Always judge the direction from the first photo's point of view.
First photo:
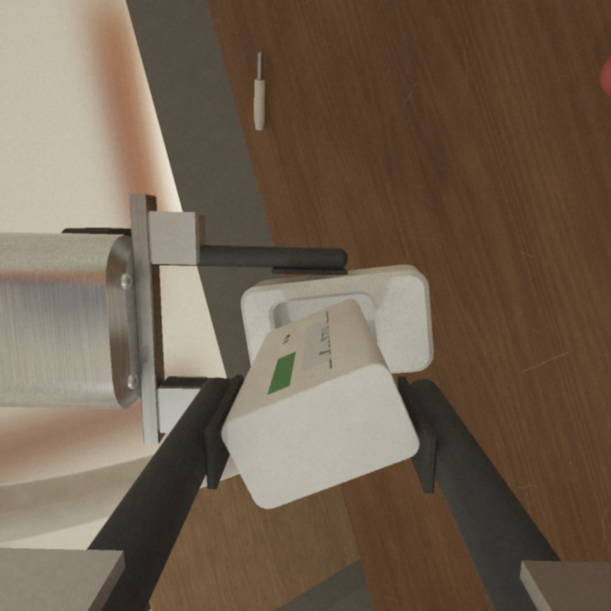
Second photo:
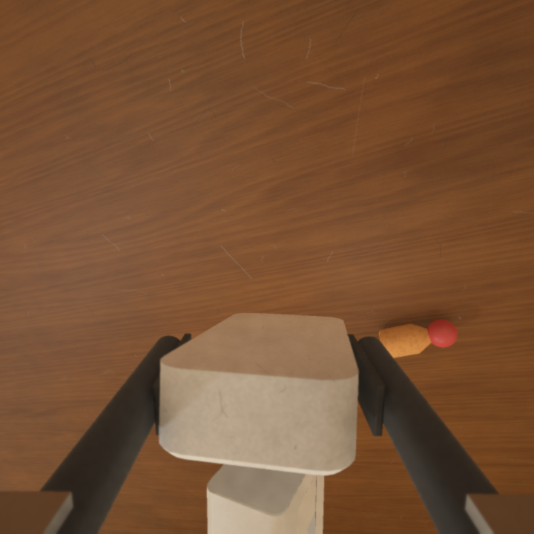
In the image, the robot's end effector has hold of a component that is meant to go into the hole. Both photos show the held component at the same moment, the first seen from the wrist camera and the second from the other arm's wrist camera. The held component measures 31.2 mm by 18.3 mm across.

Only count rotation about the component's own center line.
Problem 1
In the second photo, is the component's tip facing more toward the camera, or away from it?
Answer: toward

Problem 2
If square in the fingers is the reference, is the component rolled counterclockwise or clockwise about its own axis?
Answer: counterclockwise

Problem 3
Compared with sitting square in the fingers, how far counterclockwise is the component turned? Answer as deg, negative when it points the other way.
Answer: 24
